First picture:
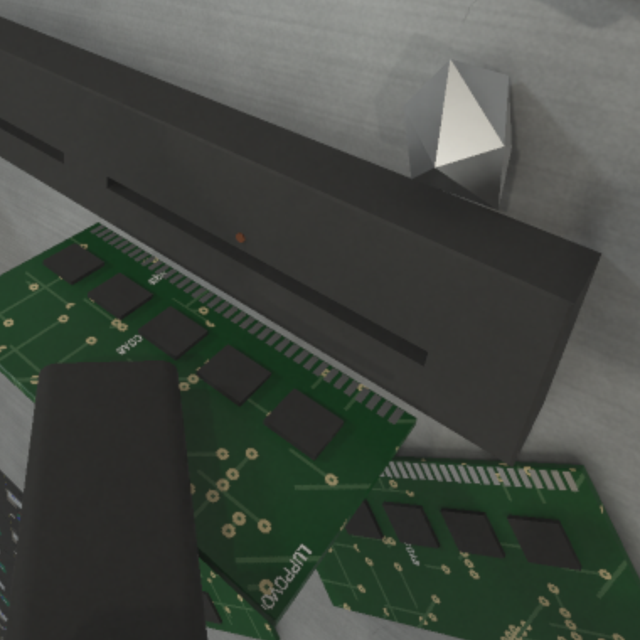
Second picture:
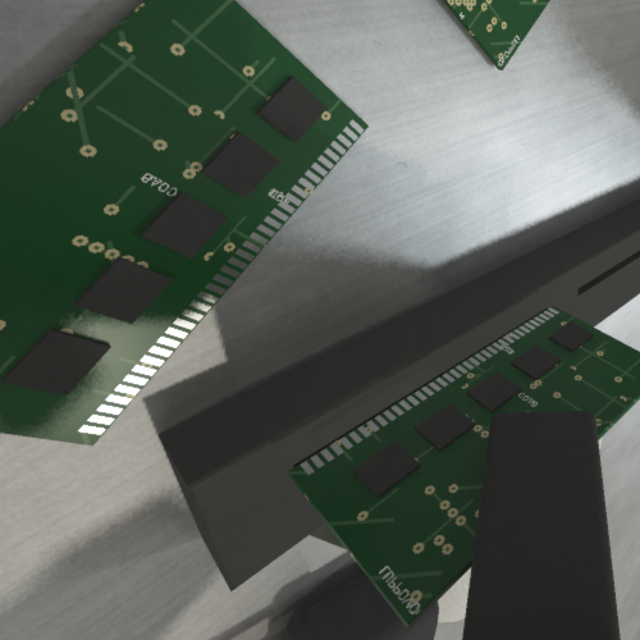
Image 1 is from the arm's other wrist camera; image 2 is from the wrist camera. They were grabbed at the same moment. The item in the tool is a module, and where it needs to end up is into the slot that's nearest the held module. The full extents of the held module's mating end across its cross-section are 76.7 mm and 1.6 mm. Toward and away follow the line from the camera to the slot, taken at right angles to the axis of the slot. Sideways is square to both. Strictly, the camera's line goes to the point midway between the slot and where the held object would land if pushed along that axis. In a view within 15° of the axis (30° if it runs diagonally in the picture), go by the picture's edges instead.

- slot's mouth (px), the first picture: (238, 255)
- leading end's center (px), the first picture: (230, 305)
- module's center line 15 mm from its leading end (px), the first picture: (180, 346)
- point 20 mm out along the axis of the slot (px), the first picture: (173, 301)
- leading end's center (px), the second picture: (448, 372)
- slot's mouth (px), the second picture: (446, 375)
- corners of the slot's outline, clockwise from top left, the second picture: (294, 464), (546, 308), (546, 316), (297, 475)
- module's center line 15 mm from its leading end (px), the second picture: (488, 402)
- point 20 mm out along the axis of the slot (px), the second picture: (496, 414)
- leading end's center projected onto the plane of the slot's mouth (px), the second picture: (433, 361)
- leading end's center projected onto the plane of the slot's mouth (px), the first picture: (249, 291)
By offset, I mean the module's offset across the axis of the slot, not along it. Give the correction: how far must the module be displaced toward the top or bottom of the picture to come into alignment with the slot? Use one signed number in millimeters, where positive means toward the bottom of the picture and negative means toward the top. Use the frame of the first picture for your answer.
-6.8 mm
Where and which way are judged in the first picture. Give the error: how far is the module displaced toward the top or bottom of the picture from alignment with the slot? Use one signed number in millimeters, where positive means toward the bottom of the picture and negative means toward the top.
+6.8 mm
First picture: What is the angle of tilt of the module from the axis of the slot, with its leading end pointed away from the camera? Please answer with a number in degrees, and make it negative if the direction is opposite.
-1
